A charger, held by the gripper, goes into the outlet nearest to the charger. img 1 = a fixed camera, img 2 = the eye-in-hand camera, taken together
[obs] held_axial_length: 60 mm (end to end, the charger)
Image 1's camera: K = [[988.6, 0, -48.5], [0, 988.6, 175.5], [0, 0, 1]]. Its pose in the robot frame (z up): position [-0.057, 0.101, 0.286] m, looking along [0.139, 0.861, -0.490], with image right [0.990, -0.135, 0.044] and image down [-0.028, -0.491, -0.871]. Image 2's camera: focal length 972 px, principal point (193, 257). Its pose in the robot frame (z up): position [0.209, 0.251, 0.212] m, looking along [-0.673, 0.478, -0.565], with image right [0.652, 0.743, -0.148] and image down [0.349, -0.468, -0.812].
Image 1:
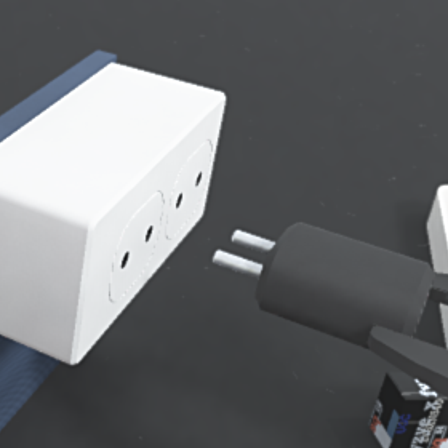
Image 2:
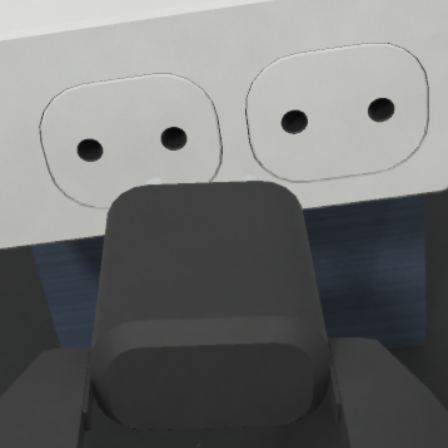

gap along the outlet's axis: 23.4 mm
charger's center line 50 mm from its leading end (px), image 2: (209, 344)
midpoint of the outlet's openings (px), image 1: (137, 246)
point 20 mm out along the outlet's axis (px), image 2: (127, 190)
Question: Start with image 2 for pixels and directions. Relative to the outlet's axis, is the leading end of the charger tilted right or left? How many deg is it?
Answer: 0°
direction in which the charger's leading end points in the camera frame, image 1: [-0.84, -0.30, 0.46]
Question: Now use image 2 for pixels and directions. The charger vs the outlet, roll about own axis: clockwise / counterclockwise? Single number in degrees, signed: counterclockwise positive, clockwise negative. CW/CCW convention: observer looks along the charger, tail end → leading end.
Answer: -6
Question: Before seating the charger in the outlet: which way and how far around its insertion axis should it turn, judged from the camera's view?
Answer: counterclockwise 6°
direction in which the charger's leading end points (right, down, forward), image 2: [-0.01, -0.57, 0.82]
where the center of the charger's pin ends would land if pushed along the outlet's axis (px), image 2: (201, 130)
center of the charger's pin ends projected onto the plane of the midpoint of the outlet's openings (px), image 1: (157, 222)
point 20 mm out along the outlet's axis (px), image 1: (196, 268)
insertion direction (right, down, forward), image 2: [-0.01, -0.57, 0.82]
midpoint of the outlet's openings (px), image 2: (131, 144)
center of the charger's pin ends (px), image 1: (224, 245)
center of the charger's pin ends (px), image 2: (203, 184)
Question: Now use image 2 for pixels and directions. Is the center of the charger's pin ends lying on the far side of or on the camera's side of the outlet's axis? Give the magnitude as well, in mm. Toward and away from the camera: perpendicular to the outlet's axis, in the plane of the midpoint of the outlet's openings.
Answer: camera's side, 4.2 mm
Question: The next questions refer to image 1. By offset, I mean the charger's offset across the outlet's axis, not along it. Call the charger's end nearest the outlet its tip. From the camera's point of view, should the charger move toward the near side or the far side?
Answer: Toward the near side.
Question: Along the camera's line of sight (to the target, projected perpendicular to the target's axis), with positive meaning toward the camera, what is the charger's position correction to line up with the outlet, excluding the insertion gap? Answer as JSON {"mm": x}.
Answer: {"mm": 12.7}
